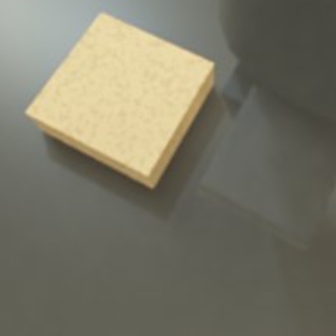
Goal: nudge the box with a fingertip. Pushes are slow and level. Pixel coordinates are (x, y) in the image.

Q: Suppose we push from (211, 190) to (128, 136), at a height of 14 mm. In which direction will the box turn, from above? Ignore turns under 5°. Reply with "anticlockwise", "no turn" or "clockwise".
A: clockwise
